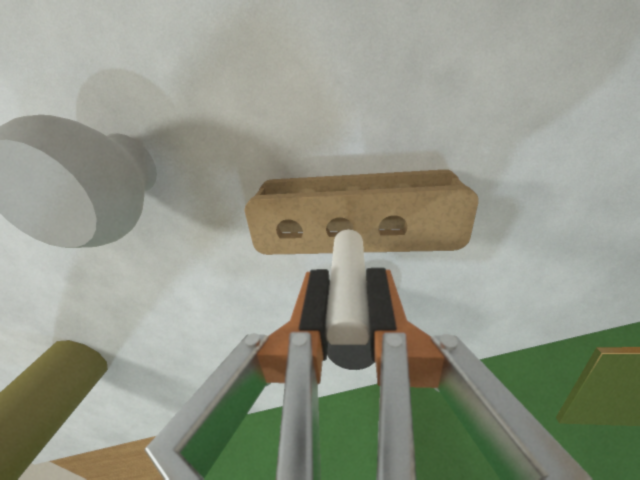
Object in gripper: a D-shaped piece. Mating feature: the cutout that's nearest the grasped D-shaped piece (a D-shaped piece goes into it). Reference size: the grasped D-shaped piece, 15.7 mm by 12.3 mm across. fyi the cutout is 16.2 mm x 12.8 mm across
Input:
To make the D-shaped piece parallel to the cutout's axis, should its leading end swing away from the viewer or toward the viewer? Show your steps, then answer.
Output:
If it were straight, the D-shaped piece would be seen about 31° from end-on
It's seen about 29° from end-on
Its tail end leans 31 - 29 = 2° toward the viewer, so its leading end points away from the viewer
So: Toward
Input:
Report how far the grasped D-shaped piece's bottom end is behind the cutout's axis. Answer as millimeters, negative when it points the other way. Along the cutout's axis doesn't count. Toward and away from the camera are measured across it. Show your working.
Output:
Leading end at [348, 241], cutout at [339, 229]
Gap along the axis ≈ 9.5 mm
Pushed straight in, it lands at [348, 233]
Its miss has a component of 3.1 px away from the viewer
Scale that way ≈ 1.5 px/mm
Offset = 3.1 / 1.5 = 2.1 mm
So: 2.1
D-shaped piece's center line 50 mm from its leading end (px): [347, 303]
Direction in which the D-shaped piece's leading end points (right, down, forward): [0.10, -0.48, 0.87]
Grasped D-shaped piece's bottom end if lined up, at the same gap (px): [339, 238]
